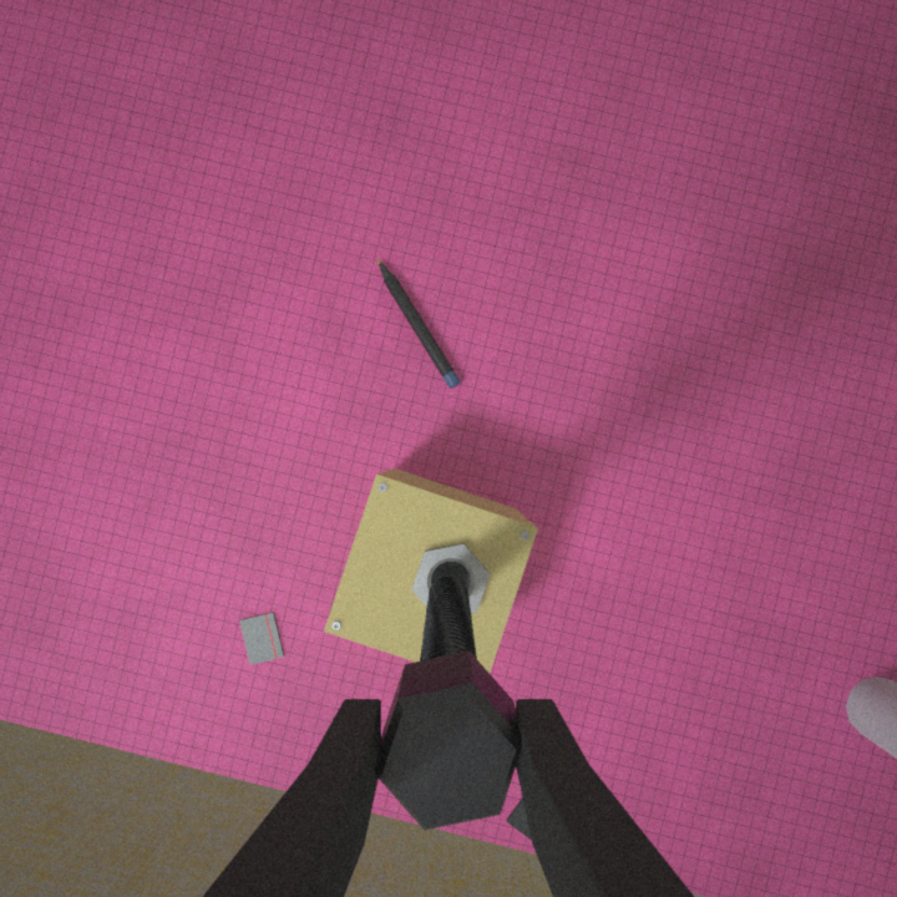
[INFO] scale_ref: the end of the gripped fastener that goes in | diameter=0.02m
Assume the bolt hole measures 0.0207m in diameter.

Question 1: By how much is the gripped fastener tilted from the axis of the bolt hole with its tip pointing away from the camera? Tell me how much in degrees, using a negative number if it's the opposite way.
0
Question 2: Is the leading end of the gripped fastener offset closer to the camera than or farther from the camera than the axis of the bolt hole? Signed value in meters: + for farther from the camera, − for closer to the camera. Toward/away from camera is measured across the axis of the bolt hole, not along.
0.0035
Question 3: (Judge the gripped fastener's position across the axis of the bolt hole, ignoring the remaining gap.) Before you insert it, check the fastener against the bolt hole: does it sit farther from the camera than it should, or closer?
Farther
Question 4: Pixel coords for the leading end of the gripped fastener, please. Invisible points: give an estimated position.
(448, 593)
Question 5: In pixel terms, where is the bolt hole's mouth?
(450, 582)
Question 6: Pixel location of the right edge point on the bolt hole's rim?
(470, 581)
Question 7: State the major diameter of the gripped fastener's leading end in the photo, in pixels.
36 px
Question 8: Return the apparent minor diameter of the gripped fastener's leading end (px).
36 px
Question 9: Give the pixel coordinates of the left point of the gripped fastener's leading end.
(430, 593)
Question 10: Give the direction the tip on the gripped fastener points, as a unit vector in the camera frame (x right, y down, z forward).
[0.00, 0.01, 1.00]
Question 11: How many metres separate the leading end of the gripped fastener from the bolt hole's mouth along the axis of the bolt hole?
0.0074 m
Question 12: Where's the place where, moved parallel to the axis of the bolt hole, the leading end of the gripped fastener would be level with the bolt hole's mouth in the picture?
(448, 588)
